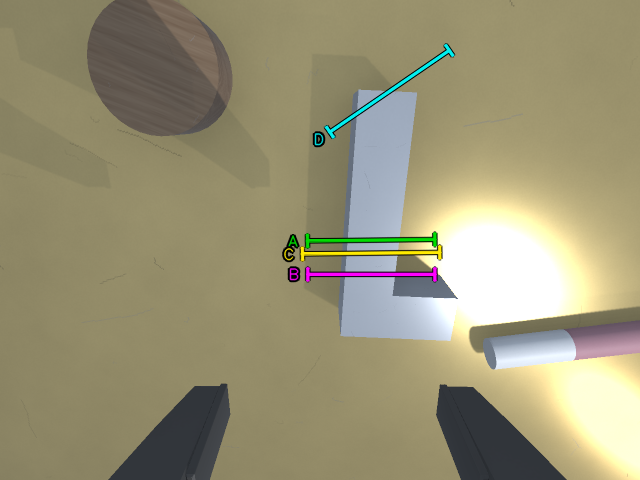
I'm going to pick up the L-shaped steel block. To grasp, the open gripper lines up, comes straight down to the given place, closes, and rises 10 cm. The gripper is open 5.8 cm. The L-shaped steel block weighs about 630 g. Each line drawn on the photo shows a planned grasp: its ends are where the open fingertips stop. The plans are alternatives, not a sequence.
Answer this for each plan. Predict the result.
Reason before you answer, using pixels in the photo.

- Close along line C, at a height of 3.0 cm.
Open fingertips: [302, 253] and [439, 252]
Way in: clear.
Between the pads: nothing. They close 0.3 cm short of it.
Answer: The fingers miss it, and close on air.

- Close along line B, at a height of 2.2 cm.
Open fingertips: [307, 274] and [434, 274]
Way in: clear.
The fingers overlap it by 0.5 cm from their tips.
Width at the pads: 2.2 cm
Once gripped, the pads press on it head-on.
Weight: about 630 g
Center of mass: [380, 239], 1.5 cm horizontally from the middle of where it's gripped
The pads can hold that.
Answer: It's held firmly, and lifts cleanly.

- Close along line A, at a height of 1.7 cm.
Open fingertips: [307, 240] and [434, 239]
Way in: clear.
The fingers overlap it by 1.0 cm from their tips.
Width at the pads: 2.2 cm
Once gripped, the pads press on it head-on.
Weight: about 630 g
Center of mass: [380, 239], 0.6 cm horizontally from the middle of where it's gripped
The pads can hold that.
Answer: It's held firmly, and lifts cleanly.
